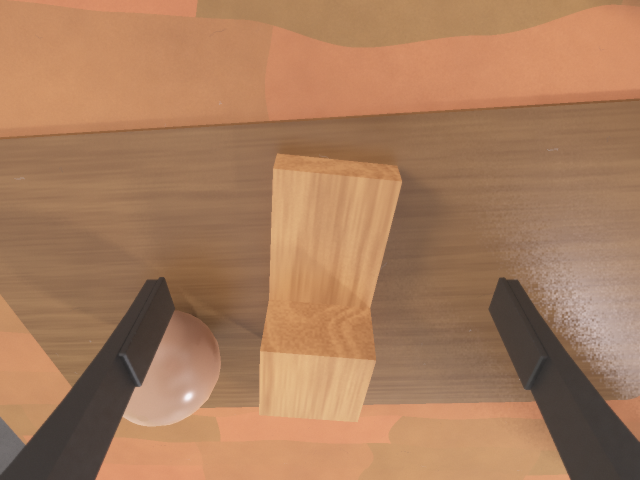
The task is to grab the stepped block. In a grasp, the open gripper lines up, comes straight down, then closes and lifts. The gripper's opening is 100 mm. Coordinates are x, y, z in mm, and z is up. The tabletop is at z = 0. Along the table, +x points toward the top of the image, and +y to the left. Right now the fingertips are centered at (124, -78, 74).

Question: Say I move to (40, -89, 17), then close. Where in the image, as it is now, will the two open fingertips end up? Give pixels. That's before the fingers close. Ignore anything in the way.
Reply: (258, 330) and (437, 331)

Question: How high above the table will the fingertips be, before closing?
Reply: 17 mm

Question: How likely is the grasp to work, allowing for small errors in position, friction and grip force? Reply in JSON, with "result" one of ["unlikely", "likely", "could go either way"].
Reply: {"result": "likely"}

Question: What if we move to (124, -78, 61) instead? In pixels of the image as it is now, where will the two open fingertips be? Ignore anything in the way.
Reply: (183, 266) and (479, 266)

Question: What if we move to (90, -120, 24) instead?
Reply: (312, 272) and (528, 272)

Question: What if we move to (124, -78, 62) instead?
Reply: (182, 267) and (480, 267)

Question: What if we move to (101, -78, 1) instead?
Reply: (229, 224) and (430, 224)

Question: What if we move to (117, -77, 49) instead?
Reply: (194, 259) and (462, 259)

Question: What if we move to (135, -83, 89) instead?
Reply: (161, 302) and (542, 303)
